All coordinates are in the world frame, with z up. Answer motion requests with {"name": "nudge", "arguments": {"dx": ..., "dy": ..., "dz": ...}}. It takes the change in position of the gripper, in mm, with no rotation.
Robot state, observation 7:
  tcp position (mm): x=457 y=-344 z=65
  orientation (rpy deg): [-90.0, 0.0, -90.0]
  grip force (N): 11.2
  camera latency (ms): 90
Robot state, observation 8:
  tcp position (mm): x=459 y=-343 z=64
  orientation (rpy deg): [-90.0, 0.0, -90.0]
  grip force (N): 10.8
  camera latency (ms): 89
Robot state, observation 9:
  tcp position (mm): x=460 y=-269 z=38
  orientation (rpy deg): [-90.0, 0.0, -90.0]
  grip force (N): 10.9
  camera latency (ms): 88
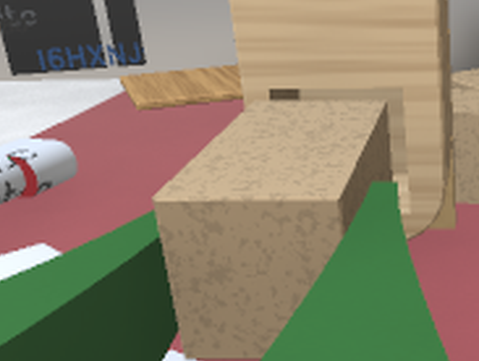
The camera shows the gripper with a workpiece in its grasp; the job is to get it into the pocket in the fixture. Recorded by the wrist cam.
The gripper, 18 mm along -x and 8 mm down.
{"name": "nudge", "arguments": {"dx": -18, "dy": 0, "dz": -8}}
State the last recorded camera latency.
88 ms
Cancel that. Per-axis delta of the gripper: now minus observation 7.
x=3 y=75 z=-27
